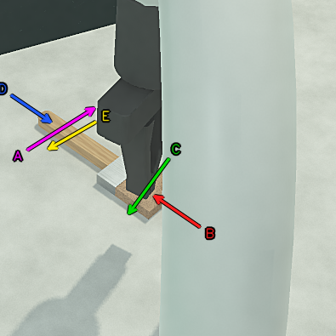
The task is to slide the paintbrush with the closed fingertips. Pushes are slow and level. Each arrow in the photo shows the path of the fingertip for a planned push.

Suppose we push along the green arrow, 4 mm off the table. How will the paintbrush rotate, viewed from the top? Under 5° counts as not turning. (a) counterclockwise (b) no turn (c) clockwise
c
